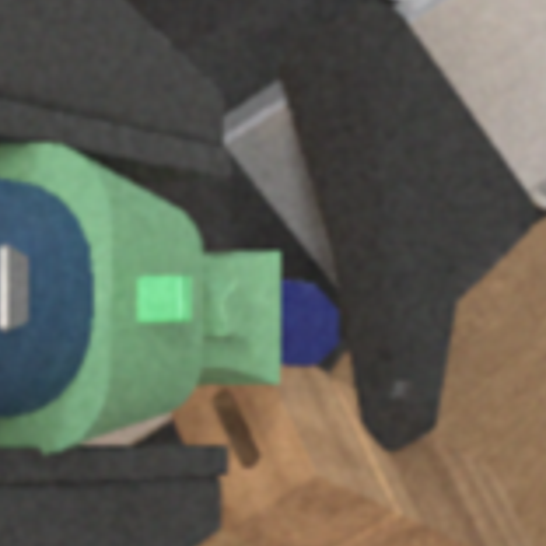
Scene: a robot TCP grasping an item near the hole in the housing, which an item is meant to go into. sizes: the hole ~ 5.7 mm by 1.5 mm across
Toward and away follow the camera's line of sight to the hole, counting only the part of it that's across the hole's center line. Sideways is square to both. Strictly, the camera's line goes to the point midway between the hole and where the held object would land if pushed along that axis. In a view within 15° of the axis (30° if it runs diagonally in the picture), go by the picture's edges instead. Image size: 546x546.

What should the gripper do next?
Swing the item's tail end 14° up in the image, pivoting on its leading end. Turn it 33° counterclockwise, as seen from its tail end. Shift the item 0.82 cm down in the image and 0.40 cm farther from the camera. Then push it straight in.
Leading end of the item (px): (334, 327)
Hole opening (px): (236, 428)
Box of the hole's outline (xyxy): [212, 389, 260, 468]
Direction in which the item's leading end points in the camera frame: [0.38, 0.02, 0.92]
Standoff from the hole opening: 0.26 cm
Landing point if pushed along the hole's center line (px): (352, 339)
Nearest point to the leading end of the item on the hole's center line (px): (216, 419)
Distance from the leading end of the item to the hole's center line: 0.92 cm
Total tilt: 14°
